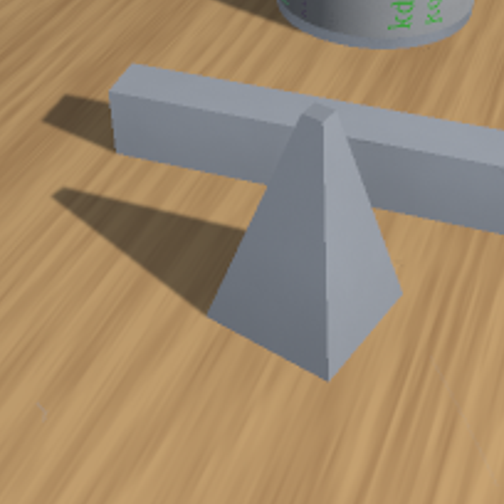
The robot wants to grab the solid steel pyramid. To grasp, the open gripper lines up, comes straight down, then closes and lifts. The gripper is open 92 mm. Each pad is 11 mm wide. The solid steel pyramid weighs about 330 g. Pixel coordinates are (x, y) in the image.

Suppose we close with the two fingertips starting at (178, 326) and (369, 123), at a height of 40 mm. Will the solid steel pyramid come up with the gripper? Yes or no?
Yes
